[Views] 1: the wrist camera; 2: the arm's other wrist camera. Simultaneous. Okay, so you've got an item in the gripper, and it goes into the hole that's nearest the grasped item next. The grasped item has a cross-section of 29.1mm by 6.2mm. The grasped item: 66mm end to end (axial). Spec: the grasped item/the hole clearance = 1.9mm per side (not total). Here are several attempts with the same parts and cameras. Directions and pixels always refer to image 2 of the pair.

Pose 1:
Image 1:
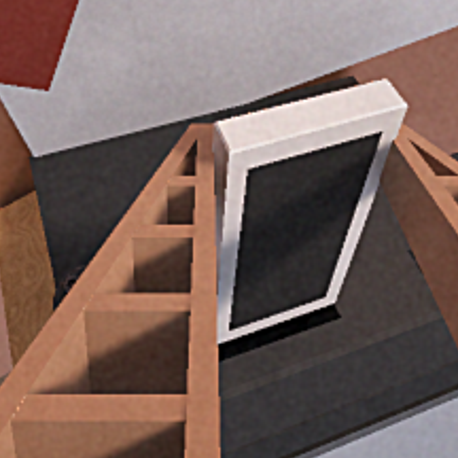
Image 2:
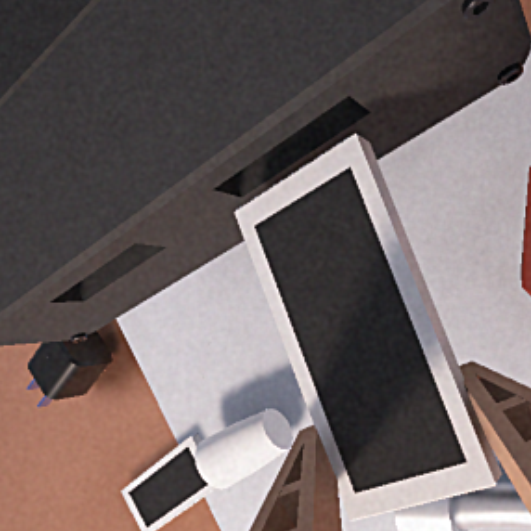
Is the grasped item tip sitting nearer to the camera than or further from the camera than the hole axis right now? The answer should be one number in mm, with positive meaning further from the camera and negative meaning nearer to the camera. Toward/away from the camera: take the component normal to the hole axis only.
-0.3

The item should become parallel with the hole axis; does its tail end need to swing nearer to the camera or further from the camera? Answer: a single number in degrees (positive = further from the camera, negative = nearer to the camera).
0

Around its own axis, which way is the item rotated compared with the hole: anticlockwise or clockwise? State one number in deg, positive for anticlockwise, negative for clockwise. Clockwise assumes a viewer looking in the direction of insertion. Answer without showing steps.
0

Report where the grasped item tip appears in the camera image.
[298, 176]

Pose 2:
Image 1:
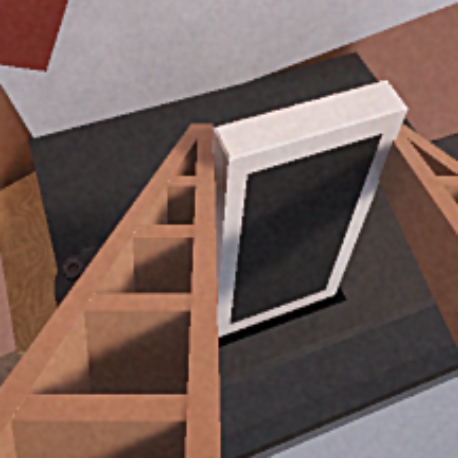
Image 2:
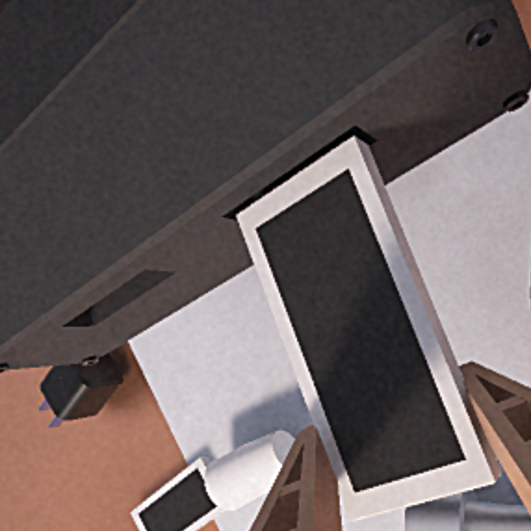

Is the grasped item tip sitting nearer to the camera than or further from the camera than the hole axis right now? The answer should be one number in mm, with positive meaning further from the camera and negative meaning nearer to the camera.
0.0

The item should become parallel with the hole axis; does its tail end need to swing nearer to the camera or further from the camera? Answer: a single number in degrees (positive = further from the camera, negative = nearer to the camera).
0

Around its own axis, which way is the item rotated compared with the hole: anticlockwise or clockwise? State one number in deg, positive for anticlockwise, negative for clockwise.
0

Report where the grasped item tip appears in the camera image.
[298, 180]

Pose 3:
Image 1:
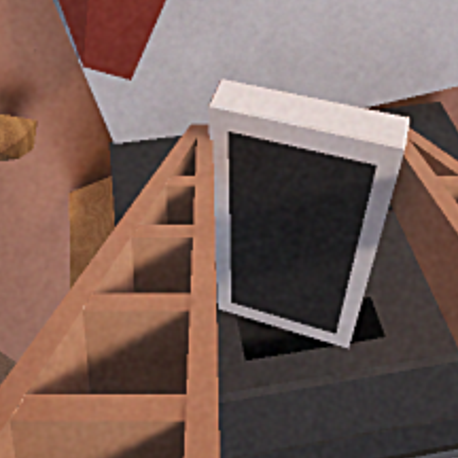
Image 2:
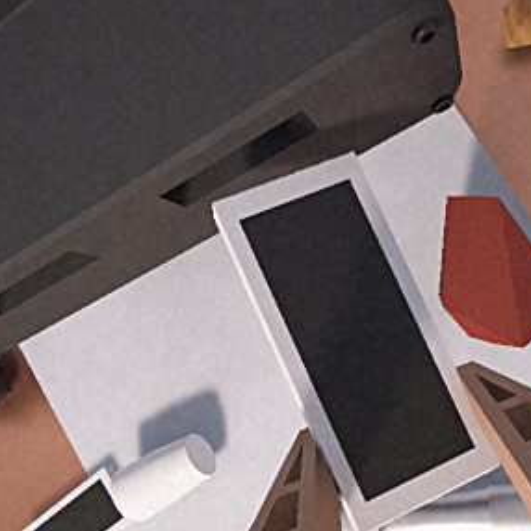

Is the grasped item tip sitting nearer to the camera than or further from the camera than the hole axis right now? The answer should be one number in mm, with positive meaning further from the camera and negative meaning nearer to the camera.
-1.5

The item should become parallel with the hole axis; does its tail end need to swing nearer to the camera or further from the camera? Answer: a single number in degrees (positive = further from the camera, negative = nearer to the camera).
0

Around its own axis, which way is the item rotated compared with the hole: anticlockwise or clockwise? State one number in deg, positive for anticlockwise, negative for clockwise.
-28

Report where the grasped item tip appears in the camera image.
[282, 182]

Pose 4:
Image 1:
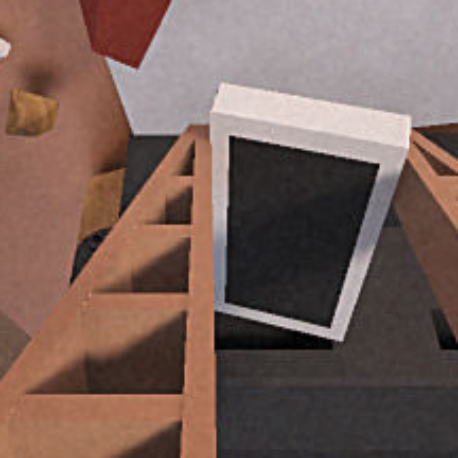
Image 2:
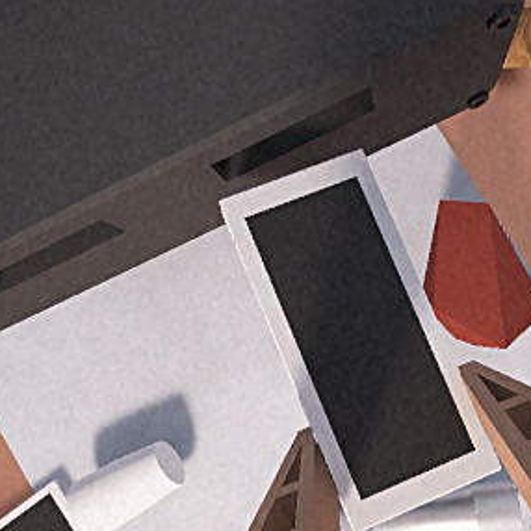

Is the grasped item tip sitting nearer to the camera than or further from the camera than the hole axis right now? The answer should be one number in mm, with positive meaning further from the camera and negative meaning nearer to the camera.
0.4

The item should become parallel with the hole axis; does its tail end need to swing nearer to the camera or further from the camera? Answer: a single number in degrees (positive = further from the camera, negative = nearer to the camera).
2

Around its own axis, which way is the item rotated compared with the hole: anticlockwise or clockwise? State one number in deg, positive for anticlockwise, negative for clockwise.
-15

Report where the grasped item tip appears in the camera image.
[290, 180]
